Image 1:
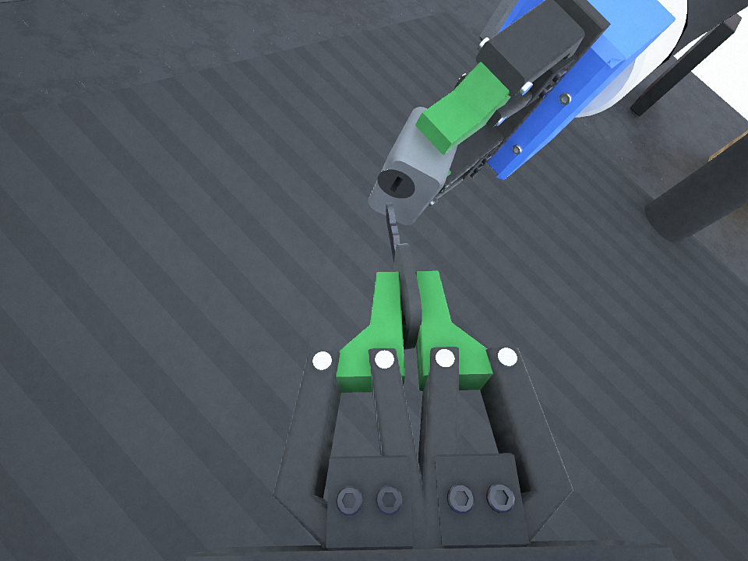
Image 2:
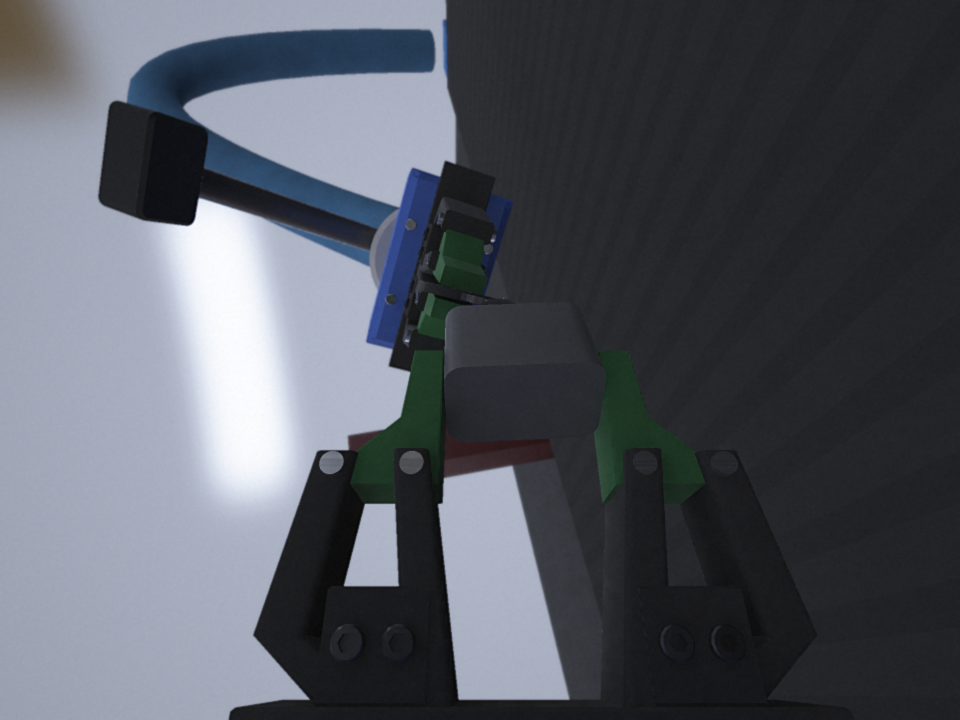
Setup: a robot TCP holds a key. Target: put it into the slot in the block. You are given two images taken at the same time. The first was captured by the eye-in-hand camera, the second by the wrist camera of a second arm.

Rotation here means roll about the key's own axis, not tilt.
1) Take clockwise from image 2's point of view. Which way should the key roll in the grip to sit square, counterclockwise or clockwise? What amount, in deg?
Clockwise, 2.5°
